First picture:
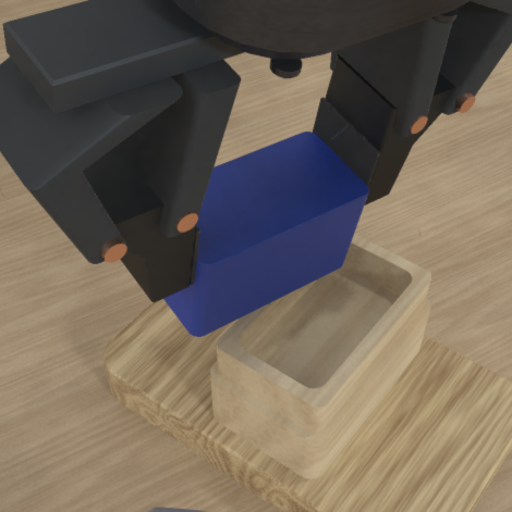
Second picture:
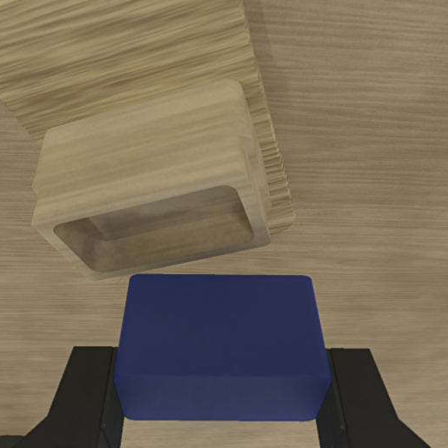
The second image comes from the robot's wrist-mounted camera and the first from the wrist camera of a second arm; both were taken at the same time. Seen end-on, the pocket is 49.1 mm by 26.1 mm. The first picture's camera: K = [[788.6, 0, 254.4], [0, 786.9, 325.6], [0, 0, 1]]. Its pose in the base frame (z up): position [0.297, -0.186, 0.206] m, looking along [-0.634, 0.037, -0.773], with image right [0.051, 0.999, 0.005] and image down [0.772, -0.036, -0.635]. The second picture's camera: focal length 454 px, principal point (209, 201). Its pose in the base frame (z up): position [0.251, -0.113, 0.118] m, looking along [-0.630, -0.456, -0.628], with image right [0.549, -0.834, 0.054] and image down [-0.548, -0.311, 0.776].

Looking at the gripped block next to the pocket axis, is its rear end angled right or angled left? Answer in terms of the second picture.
Left
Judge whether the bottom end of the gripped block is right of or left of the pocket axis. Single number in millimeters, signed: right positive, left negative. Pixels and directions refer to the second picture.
16.4
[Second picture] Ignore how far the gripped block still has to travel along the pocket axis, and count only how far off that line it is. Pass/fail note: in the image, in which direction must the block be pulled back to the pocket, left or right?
Left
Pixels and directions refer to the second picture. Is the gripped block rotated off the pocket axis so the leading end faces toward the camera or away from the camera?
Away
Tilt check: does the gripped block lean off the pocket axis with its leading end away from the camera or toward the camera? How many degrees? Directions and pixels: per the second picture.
Away, 8°
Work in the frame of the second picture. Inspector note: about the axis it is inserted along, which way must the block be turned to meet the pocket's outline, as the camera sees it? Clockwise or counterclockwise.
counterclockwise
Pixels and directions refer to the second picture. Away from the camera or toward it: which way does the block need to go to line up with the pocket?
toward
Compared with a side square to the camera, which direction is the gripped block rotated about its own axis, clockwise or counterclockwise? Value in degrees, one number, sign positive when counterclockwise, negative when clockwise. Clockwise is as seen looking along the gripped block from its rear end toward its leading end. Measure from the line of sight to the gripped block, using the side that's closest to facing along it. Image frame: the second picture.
-2
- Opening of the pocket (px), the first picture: (328, 307)
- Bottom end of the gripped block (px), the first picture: (247, 267)
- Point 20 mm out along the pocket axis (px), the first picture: (334, 254)
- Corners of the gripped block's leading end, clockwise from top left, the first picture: (141, 270), (292, 204), (347, 265), (194, 341)
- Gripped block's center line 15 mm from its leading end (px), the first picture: (255, 228)
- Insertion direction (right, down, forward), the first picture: [-0.01, 0.63, 0.77]
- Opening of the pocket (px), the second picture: (156, 234)
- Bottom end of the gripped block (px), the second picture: (219, 301)
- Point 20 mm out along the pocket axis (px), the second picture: (155, 302)
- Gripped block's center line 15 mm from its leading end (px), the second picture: (220, 352)
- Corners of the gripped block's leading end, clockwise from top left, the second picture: (128, 272), (313, 274), (299, 325), (137, 324)
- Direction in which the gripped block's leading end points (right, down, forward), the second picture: [0.00, -0.68, 0.73]
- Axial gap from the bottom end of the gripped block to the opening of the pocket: 13.3 mm
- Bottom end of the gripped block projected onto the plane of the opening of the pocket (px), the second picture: (216, 259)
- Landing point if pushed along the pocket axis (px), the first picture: (247, 302)
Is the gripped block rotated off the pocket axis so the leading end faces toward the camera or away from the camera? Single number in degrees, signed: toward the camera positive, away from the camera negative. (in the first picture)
-4
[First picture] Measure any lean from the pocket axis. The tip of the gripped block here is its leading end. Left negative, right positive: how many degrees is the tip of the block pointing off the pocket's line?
-8°
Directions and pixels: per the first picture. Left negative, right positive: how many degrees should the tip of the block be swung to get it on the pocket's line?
8°
